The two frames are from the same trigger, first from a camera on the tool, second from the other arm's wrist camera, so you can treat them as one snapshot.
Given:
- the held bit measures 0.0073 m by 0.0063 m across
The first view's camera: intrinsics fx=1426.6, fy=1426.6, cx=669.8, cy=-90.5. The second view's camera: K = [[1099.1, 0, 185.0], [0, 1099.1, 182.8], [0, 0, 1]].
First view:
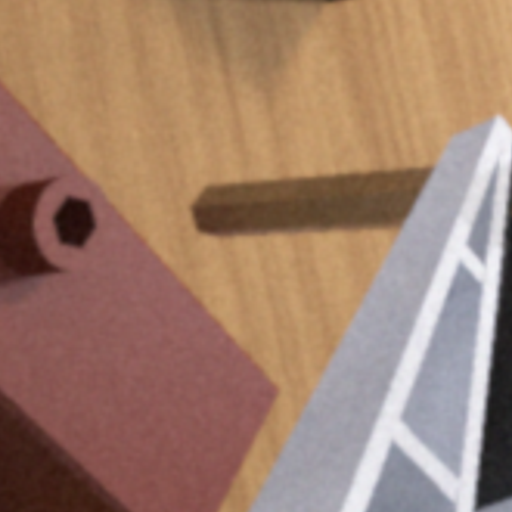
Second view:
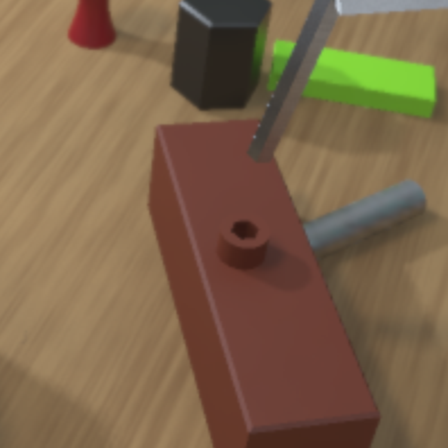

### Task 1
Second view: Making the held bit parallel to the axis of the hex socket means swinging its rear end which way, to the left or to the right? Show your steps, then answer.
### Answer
Leading end at [259, 155]
30 mm back along its center line: [300, 65]
If it were straight, that would be at [277, 58]
The difference has a component of 23.7 px to the right
At about 4.28 px/mm, that's 23.7 / 4.28 = 5.5 mm
Its rear end leans asin(5.5 / 30) = 11° that way, so its leading end points to the left
So: left
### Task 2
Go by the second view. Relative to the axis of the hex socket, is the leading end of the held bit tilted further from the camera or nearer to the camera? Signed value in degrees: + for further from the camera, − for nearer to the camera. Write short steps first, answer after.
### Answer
Leading end at [259, 155]
30 mm back along its center line: [300, 65]
If it were straight, that would be at [277, 58]
The difference has a component of 1.2 px nearer to the camera
At about 2.47 px/mm, that's 1.2 / 2.47 = 0.5 mm
Its rear end leans asin(0.5 / 30) = 1° that way, so its leading end points further from the camera
So: 1
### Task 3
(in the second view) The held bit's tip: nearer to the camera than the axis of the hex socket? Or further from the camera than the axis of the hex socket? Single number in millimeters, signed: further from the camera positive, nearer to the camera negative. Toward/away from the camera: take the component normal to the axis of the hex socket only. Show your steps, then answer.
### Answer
The second view: leading end at [259, 155], hex socket at [245, 229]
The first view: leading end at [210, 211], hex socket at [74, 222]
Let g be the gap along the axis, d the offset away from the second view's camera, and s the offset to the right in the second view
s ≈ 0.0 mm
In the second view it looks 19.2 mm out along the axis: 0.72 g + 0.69 d = 19.2
In the first view it looks 1.4 mm across the axis (down is positive): 0.94 d + 0.35 s = 1.4
Solving: g = 25.2 mm, d = 1.5 mm
So: 1.5
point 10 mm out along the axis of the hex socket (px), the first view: [125, 214]
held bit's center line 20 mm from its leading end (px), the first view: [307, 205]
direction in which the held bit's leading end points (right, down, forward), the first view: [-0.80, 0.16, 0.58]
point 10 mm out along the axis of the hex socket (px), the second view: [250, 202]
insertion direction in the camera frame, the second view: [-0.10, 0.74, 0.67]
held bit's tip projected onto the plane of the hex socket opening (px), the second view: [245, 225]
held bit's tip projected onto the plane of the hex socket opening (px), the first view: [78, 231]
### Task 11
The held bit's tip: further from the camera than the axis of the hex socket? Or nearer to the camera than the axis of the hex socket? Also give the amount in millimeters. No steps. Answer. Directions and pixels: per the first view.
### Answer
further, 0.5 mm
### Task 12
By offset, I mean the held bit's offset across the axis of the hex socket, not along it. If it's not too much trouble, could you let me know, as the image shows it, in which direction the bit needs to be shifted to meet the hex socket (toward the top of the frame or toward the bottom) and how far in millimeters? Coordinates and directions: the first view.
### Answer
Toward the top of the frame, 1.4 mm
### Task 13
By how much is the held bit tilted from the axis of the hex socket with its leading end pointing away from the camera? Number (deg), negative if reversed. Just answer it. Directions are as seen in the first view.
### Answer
10
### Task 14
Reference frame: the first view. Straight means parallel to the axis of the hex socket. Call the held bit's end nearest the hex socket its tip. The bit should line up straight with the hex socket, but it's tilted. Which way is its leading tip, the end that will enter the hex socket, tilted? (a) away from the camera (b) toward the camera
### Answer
a
